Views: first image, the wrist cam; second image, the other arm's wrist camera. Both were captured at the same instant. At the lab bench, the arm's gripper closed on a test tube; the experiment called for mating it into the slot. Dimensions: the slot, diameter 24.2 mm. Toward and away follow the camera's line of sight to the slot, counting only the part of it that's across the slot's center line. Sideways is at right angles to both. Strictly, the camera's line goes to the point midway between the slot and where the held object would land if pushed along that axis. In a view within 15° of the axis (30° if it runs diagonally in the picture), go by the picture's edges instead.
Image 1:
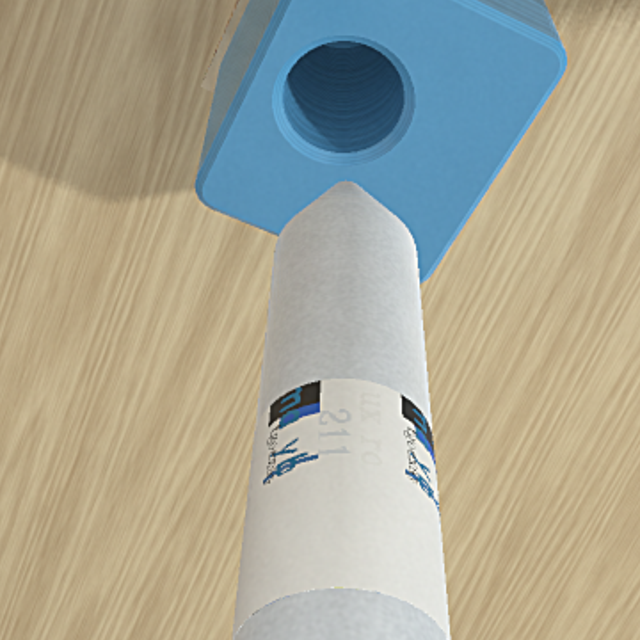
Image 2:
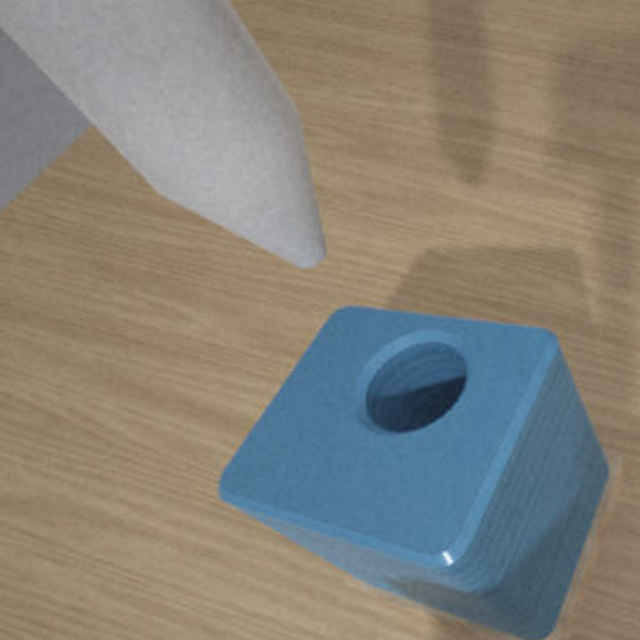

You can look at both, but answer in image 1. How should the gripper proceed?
It's lined up and straight, so guide it straight in.

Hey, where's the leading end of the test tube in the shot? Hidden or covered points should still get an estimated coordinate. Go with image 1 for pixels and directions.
(346, 195)

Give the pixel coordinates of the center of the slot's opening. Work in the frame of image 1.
(343, 103)

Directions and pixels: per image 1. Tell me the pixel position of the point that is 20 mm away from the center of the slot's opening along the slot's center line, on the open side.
(344, 151)

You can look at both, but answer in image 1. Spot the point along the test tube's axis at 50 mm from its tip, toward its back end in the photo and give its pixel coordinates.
(344, 385)

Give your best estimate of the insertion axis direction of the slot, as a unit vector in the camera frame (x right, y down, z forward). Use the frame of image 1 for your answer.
[0.00, -0.59, 0.81]

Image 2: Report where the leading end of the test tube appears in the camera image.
(312, 256)

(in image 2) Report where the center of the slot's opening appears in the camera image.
(411, 379)

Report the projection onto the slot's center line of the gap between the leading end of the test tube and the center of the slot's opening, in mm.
35.5 mm

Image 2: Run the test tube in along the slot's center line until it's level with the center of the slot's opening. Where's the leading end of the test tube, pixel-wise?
(411, 380)

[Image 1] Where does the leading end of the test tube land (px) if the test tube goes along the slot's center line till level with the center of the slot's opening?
(345, 103)
